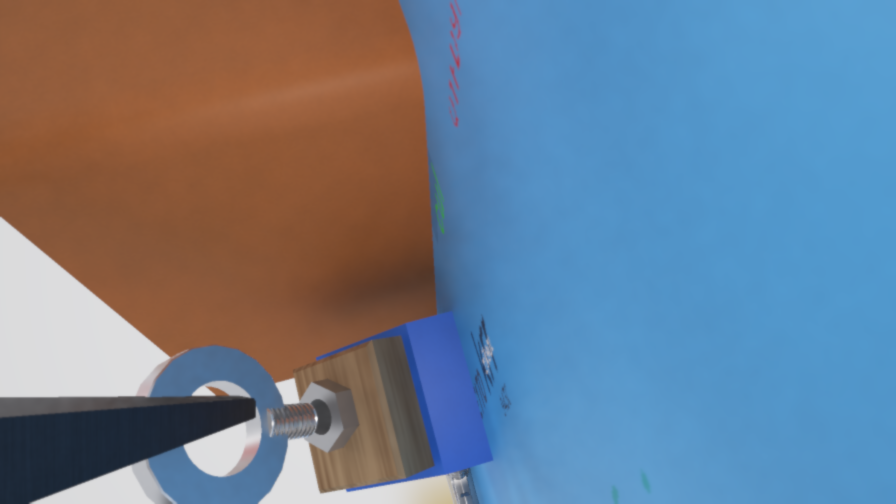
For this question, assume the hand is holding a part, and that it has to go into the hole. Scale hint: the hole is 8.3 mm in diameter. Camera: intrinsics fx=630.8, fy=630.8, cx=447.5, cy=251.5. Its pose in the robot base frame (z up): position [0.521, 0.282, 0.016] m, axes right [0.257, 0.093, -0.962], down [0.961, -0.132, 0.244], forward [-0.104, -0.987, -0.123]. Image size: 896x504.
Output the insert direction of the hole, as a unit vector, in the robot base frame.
[0.07, -0.72, -0.68]

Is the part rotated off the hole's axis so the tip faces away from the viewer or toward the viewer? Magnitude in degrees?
6° away

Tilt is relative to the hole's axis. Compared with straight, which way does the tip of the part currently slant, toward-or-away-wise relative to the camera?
Away from the camera

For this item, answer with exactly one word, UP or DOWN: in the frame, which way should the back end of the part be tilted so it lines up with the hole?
DOWN

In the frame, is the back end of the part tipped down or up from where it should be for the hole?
up

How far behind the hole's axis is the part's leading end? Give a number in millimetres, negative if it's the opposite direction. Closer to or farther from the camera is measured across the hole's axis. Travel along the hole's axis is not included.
0.0

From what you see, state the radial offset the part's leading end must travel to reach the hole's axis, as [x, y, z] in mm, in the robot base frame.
[0.1, 0.0, 0.0]
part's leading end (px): (306, 420)
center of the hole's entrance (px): (319, 417)
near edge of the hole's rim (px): (330, 413)
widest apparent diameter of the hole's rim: 36 px
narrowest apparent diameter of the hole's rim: 23 px
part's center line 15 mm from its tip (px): (252, 425)
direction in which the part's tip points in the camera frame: [0.56, 0.14, 0.82]
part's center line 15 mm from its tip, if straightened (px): (249, 435)
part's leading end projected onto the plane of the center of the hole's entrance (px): (319, 416)
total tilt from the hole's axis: 9°
